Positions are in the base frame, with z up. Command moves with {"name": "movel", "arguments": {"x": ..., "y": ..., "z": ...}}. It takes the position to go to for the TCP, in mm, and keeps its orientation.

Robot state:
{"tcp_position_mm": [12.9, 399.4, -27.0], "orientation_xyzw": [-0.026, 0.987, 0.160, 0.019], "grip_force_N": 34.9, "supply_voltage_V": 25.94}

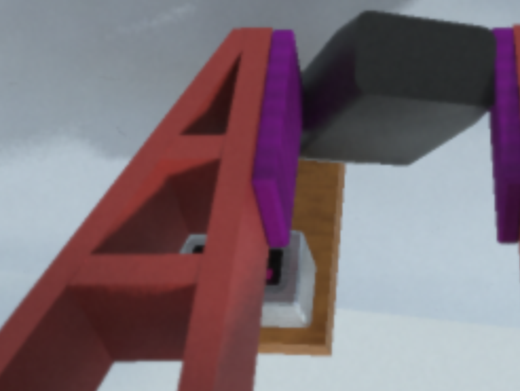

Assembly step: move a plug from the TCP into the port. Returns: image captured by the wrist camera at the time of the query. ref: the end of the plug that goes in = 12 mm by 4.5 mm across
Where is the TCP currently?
[12.9, 399.4, -27.0]
